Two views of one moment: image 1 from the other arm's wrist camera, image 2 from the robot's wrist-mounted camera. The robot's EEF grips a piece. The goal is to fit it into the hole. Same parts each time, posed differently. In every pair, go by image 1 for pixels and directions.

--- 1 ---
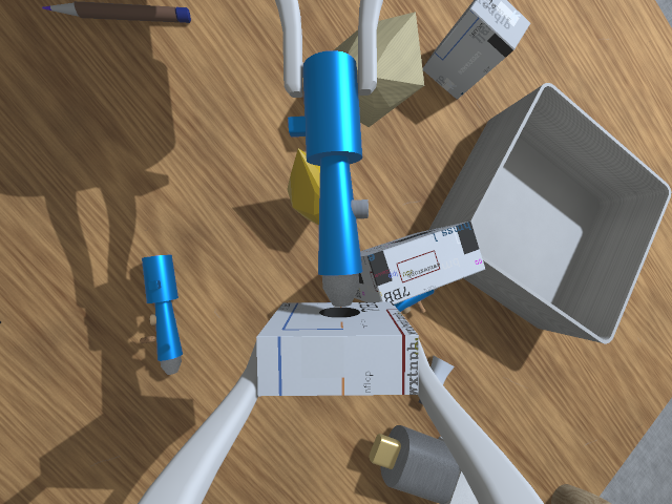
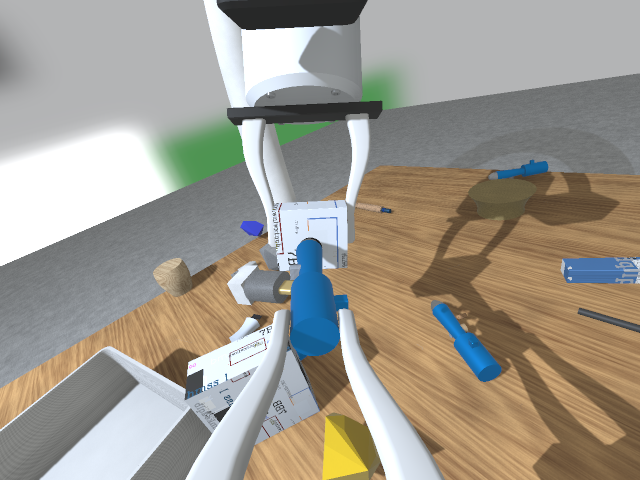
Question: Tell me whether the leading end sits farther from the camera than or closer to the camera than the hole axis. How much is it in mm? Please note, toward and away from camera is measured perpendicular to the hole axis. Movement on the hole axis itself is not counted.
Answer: 5 mm closer
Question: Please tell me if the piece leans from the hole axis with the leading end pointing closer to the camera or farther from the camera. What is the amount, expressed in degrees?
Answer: 1.4° closer
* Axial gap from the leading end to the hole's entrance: 4 mm

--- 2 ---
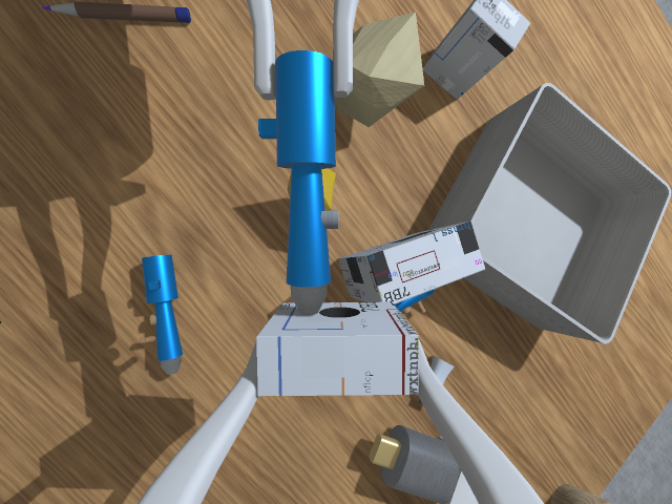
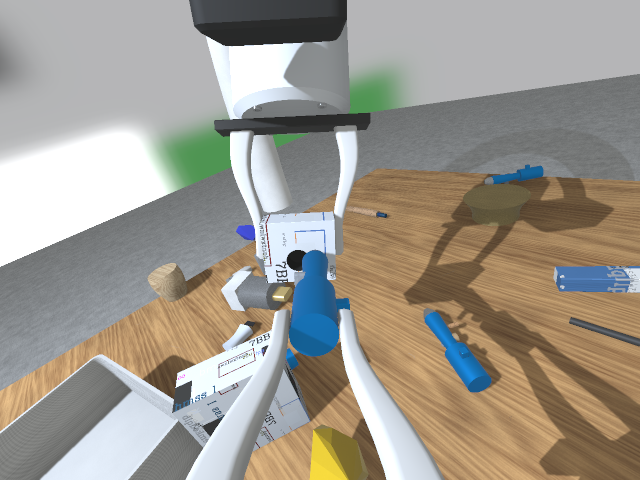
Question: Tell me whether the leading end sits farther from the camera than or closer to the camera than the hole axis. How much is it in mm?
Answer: 3 mm closer
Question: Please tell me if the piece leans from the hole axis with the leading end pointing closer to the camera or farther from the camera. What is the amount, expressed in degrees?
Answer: 5.2° farther
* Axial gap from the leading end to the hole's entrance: 1 mm

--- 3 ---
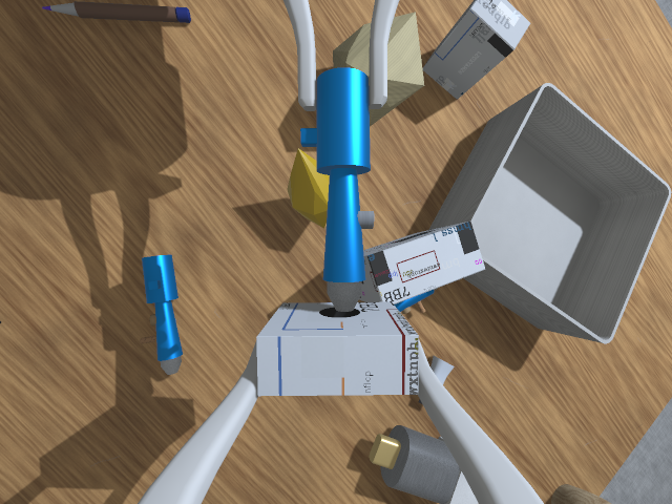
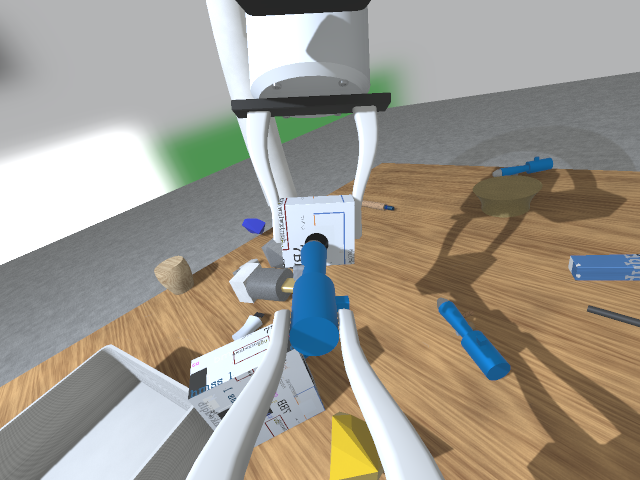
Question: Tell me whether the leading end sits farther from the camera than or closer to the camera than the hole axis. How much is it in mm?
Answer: 0 mm
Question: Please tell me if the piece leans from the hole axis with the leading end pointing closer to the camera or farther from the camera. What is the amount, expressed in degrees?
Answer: 0.2° closer
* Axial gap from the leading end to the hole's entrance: 1 mm
